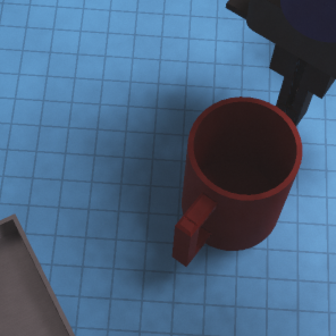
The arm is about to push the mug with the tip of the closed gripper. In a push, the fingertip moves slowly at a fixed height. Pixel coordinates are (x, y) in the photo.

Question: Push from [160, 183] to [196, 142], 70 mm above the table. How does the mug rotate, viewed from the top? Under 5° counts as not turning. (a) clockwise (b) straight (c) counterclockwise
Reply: a
